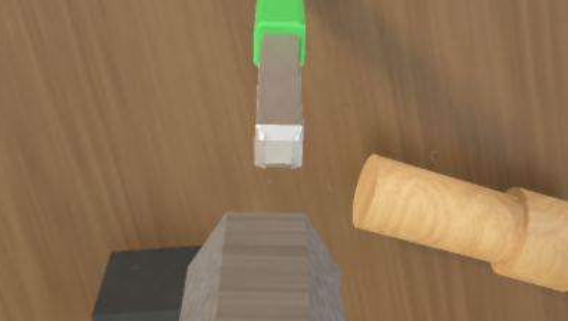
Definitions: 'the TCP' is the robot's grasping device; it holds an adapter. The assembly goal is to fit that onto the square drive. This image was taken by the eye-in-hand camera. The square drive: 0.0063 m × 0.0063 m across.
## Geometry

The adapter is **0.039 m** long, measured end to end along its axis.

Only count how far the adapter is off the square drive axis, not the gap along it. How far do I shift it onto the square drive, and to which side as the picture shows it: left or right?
1.3 mm to the right

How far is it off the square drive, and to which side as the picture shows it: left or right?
1.3 mm to the left

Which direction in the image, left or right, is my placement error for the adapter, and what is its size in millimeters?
Left, 1.3 mm

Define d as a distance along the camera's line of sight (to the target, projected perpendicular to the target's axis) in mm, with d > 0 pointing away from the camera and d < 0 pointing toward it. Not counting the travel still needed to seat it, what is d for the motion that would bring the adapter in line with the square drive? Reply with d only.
7.8
